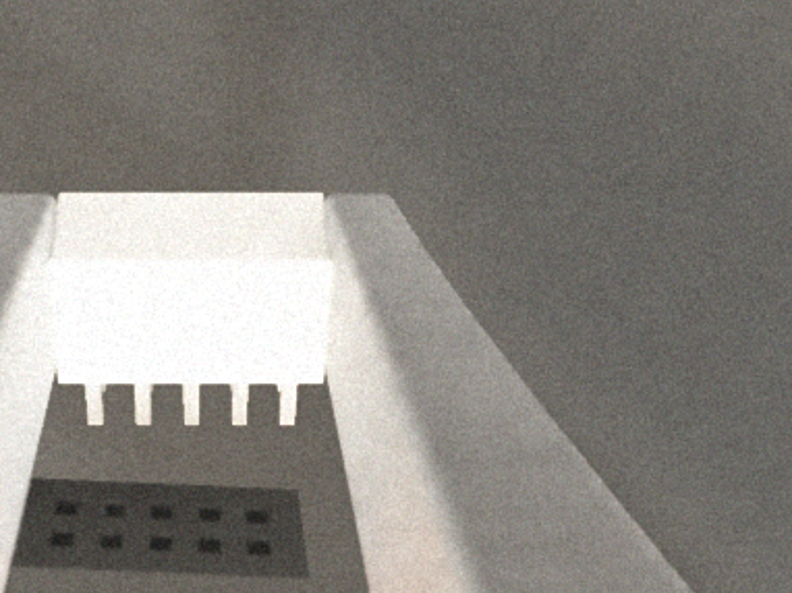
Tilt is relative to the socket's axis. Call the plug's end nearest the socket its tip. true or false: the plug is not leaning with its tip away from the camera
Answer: false
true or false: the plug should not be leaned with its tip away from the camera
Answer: true
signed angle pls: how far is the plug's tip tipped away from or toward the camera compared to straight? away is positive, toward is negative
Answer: +13.5°
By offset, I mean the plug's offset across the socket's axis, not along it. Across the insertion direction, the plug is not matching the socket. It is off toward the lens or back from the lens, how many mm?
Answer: Back from the lens, 9 mm.
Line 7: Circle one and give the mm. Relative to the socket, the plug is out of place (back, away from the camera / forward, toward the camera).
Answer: Back, away from the camera, 9 mm
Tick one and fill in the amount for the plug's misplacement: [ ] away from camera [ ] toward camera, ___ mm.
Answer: Away from camera, 9 mm
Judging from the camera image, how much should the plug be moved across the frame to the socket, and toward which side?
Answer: 2 mm toward the left
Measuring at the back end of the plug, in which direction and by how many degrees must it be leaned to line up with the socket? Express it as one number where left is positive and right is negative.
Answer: -3.0°
